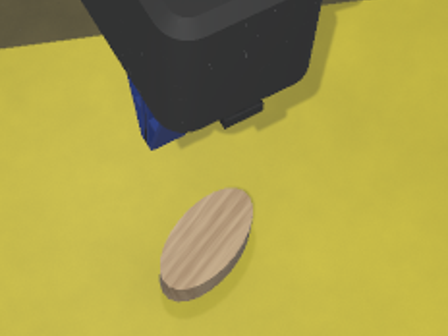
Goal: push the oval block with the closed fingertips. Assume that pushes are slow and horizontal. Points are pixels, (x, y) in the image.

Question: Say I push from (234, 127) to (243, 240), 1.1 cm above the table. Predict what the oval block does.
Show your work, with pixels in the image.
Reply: In the image, it goes mostly down.
The center of mass is at (206, 244).
The push's line passes right of the center of mass.
Pushing down, right of the center of mass, turns it clockwise.
Answer: It slides, and turns clockwise by about 35° (seen from above).
